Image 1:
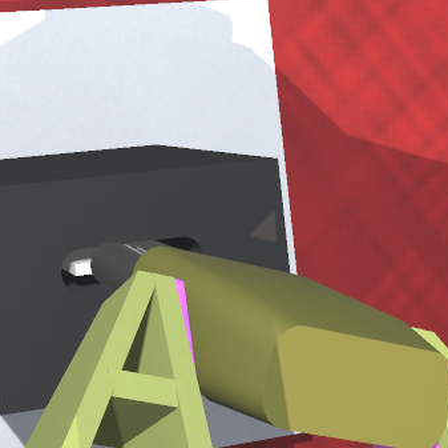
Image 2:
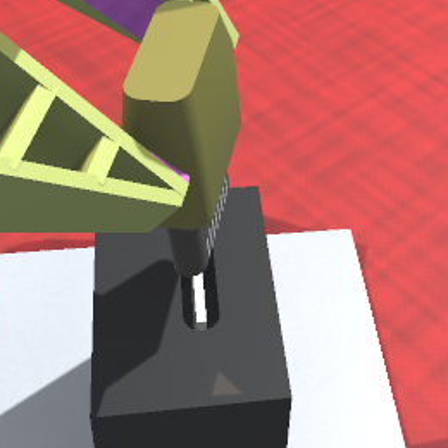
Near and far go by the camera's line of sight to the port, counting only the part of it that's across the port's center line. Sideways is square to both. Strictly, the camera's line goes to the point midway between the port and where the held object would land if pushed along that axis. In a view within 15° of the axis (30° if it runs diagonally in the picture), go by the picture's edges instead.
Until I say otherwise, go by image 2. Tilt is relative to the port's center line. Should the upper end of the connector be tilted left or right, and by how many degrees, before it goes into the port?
Right, 6 degrees
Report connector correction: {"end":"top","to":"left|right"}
{"end":"top","to":"right"}
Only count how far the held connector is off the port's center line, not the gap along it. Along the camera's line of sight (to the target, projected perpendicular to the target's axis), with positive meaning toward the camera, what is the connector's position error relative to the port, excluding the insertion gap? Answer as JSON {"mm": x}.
{"mm": -1}
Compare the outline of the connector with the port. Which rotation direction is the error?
Clockwise
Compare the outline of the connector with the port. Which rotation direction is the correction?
Counterclockwise
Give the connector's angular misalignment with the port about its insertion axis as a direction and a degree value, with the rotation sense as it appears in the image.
clockwise 18 deg
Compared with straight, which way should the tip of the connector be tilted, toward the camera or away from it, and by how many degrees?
Toward the camera, 4°
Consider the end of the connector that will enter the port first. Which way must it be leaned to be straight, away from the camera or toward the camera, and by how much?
Toward the camera, 4°
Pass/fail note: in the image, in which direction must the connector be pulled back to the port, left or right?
Left
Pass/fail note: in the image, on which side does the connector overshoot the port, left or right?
Right
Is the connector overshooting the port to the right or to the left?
right
